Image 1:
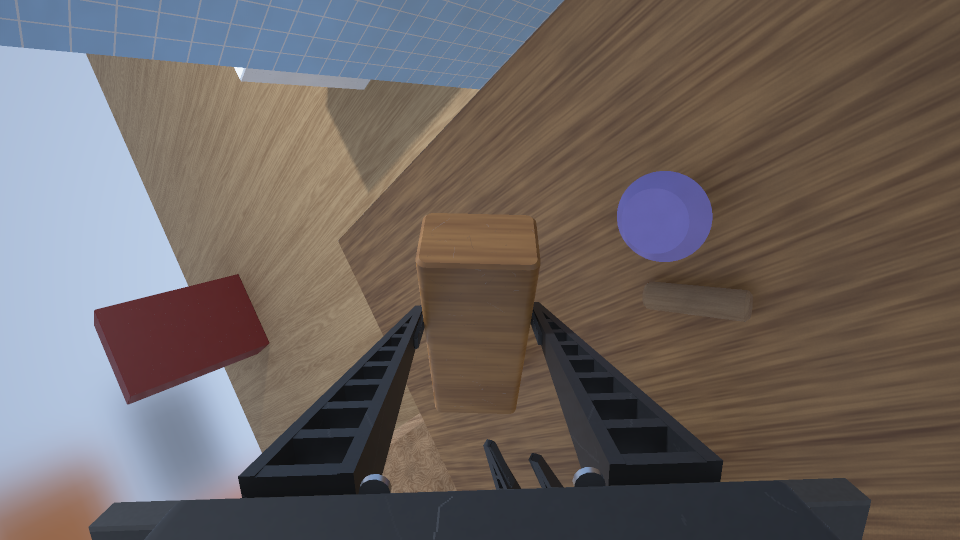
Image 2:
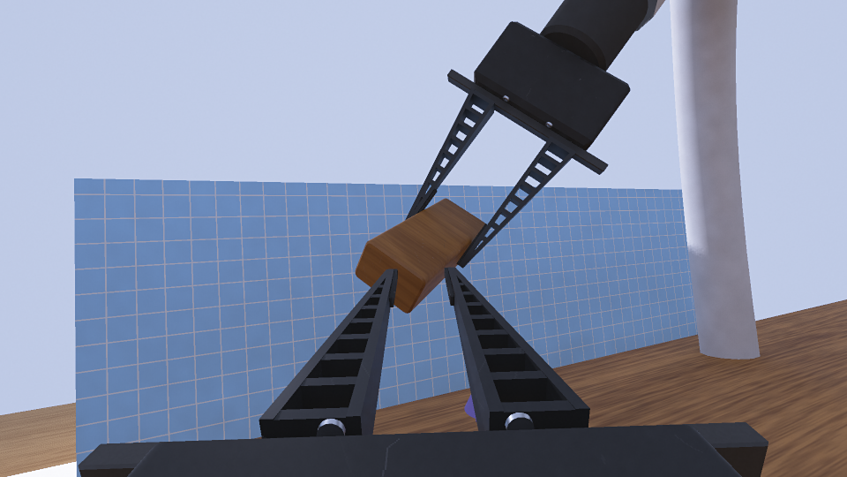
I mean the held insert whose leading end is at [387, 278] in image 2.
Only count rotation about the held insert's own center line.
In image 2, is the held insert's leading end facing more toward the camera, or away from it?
Toward
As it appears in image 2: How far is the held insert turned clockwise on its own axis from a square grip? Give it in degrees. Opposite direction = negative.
-3
